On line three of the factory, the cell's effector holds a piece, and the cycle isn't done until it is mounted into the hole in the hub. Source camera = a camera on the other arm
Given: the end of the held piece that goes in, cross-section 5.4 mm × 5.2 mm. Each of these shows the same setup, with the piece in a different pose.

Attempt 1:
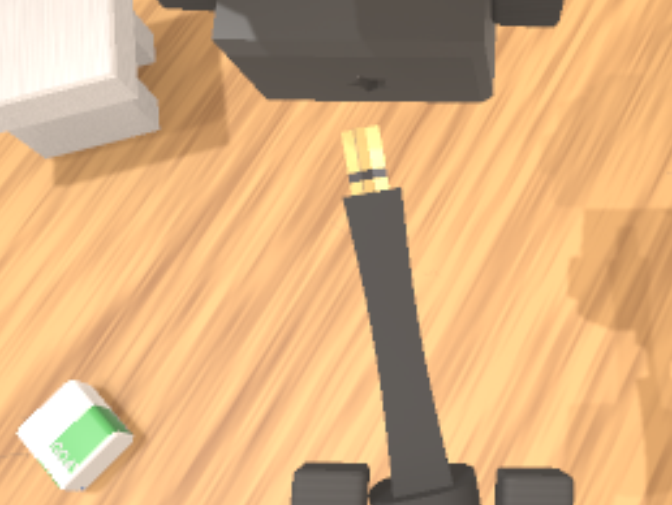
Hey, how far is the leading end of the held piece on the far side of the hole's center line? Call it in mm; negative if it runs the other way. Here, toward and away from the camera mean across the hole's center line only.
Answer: 0.9
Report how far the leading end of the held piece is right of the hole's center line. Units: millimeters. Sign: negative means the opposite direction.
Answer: -0.7
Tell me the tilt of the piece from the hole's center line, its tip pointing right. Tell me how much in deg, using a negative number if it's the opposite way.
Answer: -14
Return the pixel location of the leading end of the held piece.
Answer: [361, 129]
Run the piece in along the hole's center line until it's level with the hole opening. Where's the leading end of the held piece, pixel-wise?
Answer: [365, 86]

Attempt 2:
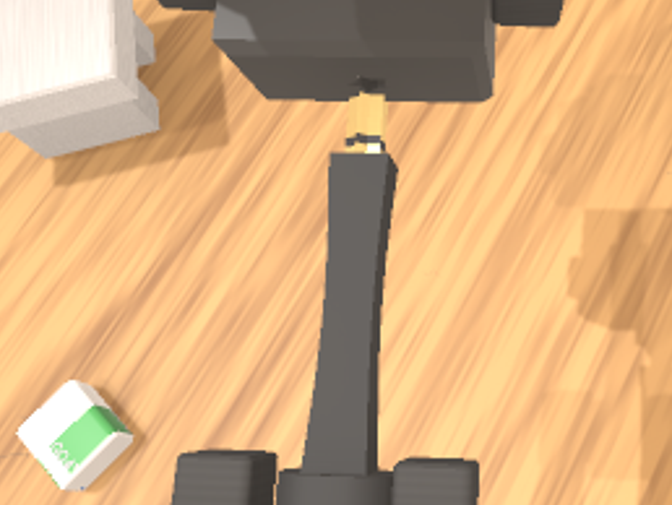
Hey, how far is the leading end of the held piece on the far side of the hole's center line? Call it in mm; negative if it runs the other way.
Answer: 0.0
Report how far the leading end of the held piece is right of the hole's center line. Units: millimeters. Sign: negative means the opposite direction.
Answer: 0.0
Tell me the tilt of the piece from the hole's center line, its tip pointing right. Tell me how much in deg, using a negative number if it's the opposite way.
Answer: 0
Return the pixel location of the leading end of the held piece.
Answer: [369, 98]
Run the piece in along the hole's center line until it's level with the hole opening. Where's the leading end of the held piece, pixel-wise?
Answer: [370, 84]

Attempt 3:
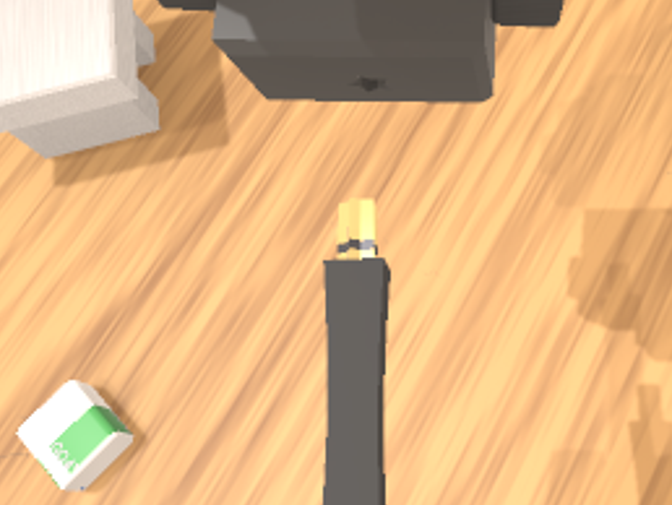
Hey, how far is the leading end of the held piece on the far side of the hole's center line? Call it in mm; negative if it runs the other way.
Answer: 4.7
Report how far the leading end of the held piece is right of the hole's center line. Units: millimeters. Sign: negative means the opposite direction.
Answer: -0.3
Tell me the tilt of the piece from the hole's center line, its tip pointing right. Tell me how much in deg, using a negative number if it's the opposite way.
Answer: -4
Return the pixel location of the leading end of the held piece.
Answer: [359, 202]
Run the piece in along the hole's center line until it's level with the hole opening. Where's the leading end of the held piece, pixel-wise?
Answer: [367, 95]

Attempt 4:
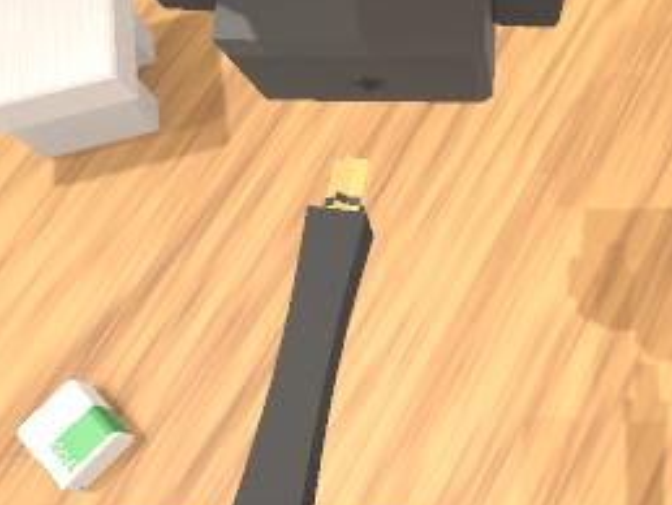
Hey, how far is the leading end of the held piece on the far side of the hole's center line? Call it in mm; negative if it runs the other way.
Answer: 4.1
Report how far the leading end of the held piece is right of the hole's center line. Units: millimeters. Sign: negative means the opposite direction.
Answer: -1.3
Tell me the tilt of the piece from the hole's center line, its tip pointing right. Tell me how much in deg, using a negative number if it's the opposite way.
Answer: 7
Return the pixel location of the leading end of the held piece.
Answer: [354, 163]
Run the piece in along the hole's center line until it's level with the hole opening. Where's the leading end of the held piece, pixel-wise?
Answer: [360, 93]

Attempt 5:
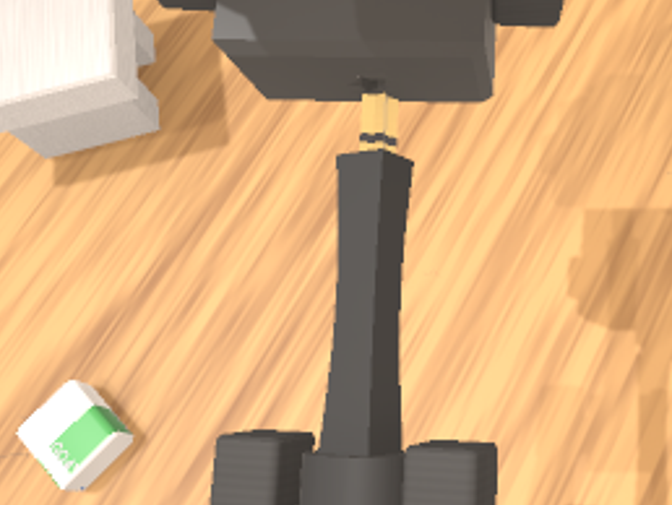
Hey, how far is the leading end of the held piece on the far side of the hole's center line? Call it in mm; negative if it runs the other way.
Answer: 5.0
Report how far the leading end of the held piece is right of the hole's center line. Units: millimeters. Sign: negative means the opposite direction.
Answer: 1.3
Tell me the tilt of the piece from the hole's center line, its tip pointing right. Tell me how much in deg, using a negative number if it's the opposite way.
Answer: -1
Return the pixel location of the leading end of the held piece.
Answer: [378, 98]
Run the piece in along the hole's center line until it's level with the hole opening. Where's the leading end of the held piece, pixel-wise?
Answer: [378, 97]

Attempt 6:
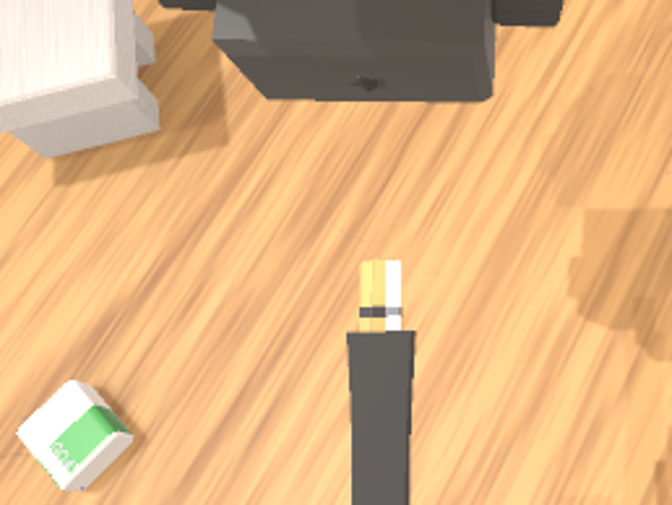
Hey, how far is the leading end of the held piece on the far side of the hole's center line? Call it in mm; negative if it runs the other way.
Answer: -2.2
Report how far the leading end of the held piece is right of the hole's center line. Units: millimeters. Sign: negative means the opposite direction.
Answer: 3.3
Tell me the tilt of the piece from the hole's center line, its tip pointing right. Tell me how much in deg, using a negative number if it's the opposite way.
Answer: -4
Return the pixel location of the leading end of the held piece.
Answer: [382, 261]
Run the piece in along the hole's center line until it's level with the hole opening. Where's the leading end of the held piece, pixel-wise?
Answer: [395, 80]

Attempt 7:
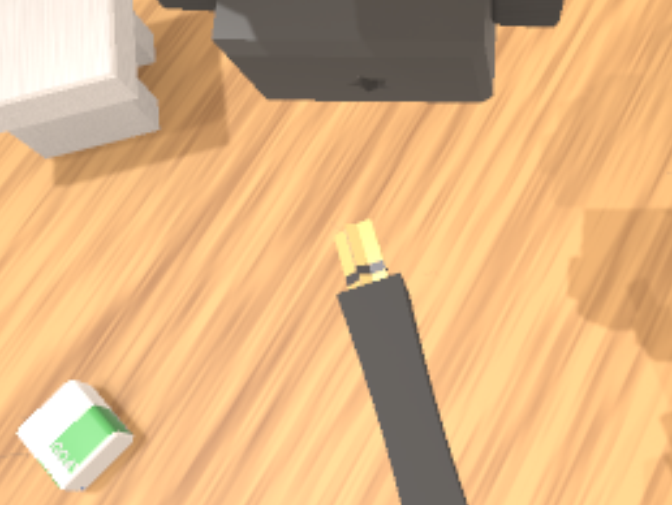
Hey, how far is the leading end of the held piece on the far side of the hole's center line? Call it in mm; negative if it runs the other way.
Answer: -4.0
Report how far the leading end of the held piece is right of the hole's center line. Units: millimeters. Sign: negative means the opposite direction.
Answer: -0.5
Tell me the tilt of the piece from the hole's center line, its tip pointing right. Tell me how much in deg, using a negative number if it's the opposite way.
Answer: -19
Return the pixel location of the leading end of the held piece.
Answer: [355, 228]
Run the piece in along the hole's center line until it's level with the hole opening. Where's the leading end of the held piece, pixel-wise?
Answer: [367, 73]

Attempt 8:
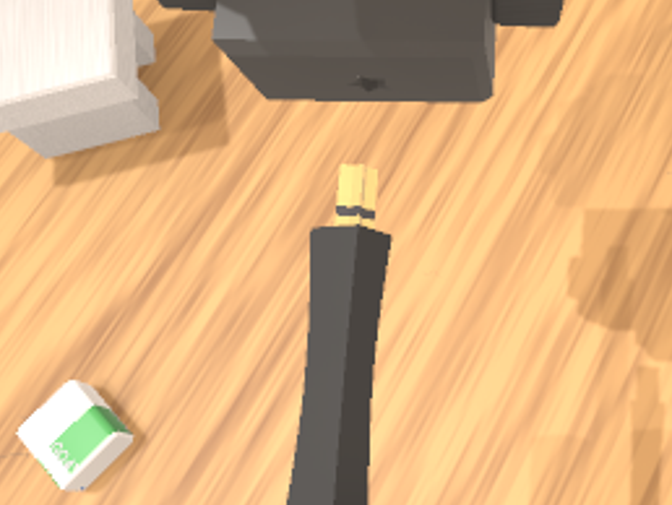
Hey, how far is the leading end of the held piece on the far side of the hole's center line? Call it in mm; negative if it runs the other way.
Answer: 3.4
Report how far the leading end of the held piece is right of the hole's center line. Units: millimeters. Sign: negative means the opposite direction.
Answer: -0.9
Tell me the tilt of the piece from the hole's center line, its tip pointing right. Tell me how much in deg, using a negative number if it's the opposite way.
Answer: 0
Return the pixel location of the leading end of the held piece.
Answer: [357, 168]
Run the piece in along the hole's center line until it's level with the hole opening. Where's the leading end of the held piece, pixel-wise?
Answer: [363, 92]
